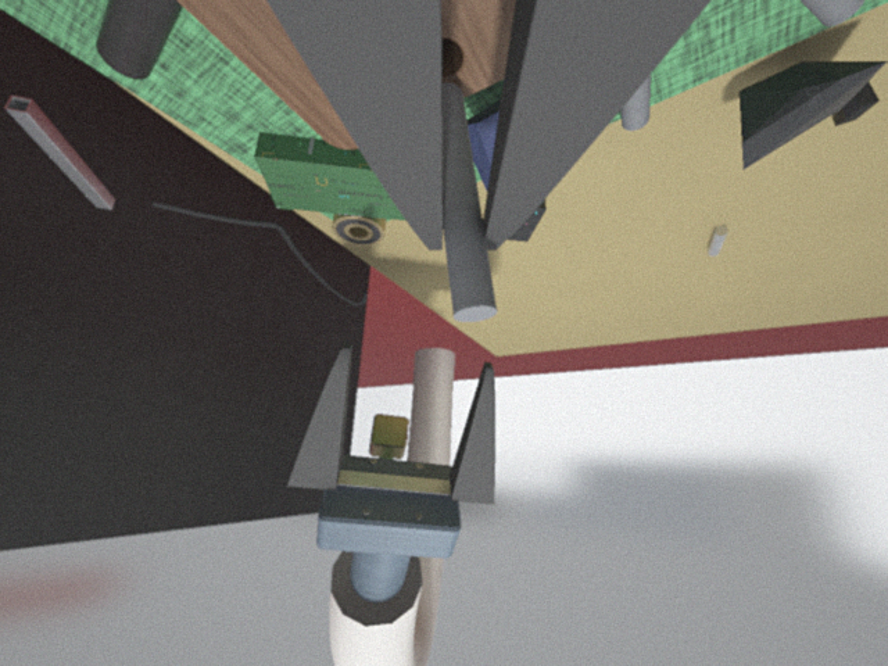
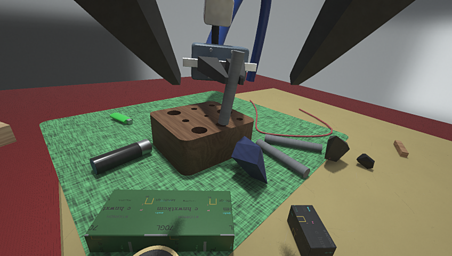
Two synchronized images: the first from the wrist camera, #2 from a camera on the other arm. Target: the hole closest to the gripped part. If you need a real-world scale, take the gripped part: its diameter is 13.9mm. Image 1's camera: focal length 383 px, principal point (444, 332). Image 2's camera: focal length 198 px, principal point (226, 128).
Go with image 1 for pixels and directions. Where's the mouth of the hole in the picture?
(443, 60)
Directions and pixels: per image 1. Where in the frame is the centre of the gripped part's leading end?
(445, 99)
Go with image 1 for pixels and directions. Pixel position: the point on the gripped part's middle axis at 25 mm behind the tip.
(452, 151)
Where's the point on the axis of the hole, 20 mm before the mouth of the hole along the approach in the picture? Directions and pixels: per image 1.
(441, 100)
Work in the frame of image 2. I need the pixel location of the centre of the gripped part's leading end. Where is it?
(223, 123)
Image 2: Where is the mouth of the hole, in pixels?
(221, 124)
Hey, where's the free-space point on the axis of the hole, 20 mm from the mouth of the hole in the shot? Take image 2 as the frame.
(221, 110)
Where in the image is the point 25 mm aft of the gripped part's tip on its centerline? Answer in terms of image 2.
(227, 105)
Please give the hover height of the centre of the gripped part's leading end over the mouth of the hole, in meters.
0.0065
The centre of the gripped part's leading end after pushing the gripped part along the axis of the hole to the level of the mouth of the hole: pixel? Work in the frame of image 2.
(222, 127)
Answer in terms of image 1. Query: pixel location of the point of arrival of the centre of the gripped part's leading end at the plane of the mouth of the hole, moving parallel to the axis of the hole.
(445, 87)
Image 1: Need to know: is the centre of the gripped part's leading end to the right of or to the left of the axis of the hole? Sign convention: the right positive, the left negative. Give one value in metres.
0.0012
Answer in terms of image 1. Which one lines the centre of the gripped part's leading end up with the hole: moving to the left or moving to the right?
left
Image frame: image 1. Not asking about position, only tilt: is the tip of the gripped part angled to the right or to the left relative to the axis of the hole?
left
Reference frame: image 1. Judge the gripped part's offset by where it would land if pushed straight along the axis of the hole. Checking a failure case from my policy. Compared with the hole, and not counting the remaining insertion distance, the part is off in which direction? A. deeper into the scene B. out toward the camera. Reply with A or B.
A
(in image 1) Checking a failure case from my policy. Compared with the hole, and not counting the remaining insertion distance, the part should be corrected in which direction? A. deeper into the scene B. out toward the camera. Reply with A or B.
B
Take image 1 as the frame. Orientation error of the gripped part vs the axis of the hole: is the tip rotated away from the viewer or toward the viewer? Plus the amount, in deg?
1° toward
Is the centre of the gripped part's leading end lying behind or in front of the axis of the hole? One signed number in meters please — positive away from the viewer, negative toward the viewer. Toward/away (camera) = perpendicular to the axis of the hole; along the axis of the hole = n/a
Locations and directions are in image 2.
-0.0103
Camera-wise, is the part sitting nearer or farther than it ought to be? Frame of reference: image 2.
nearer
